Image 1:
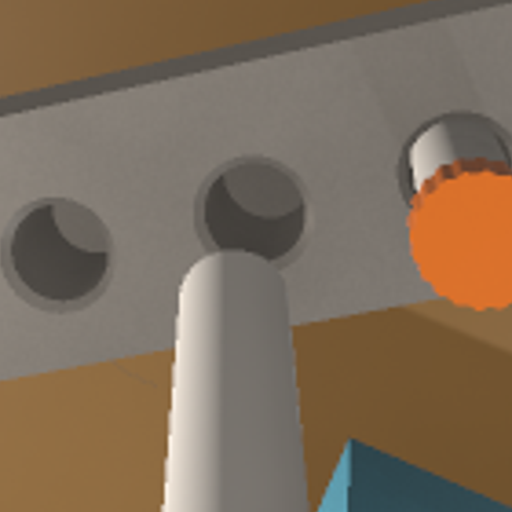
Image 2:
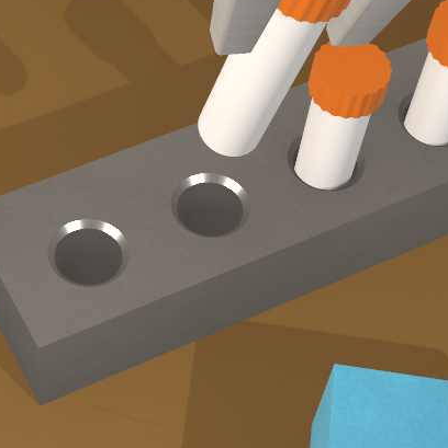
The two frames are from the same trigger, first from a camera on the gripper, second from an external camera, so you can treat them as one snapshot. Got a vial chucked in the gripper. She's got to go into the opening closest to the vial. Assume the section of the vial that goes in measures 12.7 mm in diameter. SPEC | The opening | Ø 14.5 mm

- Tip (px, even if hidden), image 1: [234, 295]
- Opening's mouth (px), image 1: [253, 215]
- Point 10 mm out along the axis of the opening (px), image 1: [246, 237]
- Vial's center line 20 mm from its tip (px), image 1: [235, 396]
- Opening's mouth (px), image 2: [210, 205]
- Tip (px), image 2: [228, 131]
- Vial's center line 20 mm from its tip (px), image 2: [257, 75]
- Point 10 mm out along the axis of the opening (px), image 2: [215, 176]
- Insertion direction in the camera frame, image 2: [-0.03, 0.52, 0.85]
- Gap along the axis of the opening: 27 mm
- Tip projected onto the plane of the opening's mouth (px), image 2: [214, 211]
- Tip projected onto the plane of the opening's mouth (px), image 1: [255, 228]

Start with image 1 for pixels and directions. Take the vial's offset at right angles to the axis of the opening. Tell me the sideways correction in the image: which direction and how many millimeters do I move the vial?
Left, 1 mm

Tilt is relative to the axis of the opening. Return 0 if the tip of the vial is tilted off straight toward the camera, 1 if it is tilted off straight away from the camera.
0

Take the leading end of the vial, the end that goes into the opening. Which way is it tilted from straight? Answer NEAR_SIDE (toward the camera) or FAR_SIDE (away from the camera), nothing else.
NEAR_SIDE

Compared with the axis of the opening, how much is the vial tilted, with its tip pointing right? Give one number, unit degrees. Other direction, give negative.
-9

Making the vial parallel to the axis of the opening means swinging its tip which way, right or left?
Right

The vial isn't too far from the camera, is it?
Yes, it is.

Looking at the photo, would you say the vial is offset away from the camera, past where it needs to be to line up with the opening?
Yes

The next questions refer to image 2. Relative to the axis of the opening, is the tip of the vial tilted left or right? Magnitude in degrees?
10° left

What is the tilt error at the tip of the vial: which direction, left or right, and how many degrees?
Left, 10°
